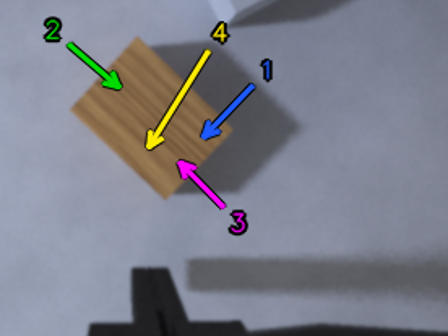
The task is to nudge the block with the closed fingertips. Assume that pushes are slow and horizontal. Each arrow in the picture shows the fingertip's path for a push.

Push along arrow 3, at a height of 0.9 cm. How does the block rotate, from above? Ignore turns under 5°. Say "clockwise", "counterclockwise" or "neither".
neither
